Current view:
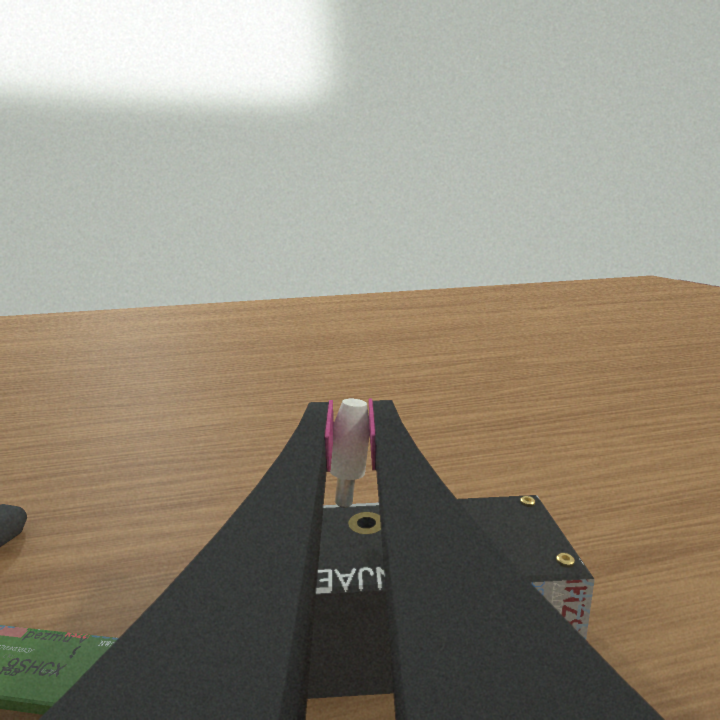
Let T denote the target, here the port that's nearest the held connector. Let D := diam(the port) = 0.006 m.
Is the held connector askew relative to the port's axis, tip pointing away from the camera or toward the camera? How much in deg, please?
4° toward
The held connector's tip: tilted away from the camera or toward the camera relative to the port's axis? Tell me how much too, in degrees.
4° toward
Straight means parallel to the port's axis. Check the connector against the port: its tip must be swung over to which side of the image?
Right
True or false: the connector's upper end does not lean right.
false
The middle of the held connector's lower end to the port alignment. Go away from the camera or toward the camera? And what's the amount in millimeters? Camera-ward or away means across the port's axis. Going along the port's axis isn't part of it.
0.2 mm away
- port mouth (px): [366, 522]
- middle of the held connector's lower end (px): [343, 504]
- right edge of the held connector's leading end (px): [349, 505]
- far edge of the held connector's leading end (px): [343, 501]
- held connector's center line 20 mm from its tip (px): [350, 443]
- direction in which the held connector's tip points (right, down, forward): [-0.11, 0.97, 0.23]
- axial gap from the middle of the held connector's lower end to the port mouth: 7.0 mm
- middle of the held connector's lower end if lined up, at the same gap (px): [365, 503]
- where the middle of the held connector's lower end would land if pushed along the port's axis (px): [344, 524]
